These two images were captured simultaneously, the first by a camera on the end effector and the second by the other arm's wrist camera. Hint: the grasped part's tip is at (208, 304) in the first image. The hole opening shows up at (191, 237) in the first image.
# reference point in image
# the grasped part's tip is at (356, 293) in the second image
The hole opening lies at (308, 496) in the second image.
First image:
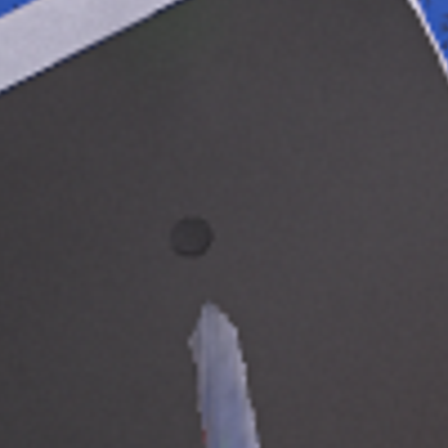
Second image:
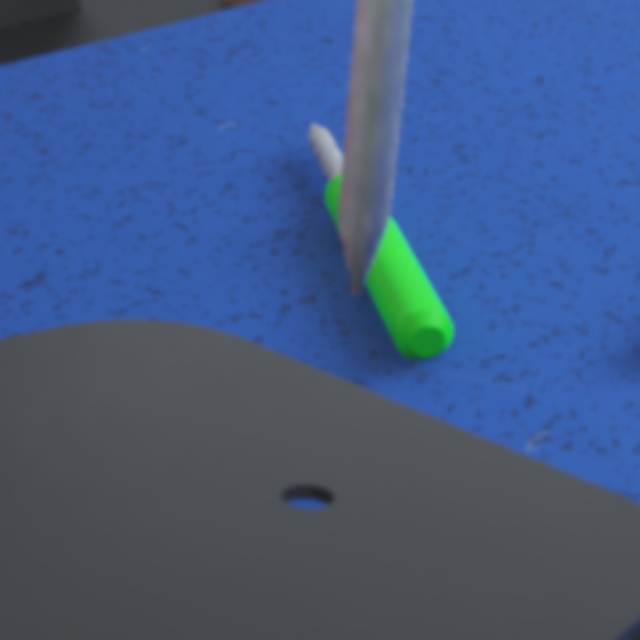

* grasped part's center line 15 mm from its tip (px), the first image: (220, 379)
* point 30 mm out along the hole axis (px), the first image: (212, 370)
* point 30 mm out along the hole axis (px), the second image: (326, 224)
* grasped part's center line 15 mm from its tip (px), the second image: (370, 144)
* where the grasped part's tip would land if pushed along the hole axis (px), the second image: (339, 493)
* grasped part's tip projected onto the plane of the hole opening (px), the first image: (192, 210)
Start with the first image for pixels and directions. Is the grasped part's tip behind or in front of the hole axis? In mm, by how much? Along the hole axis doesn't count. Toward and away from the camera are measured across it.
in front, 3.4 mm
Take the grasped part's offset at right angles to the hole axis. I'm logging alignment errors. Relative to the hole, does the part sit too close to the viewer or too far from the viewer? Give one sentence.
It sits too close to the viewer.
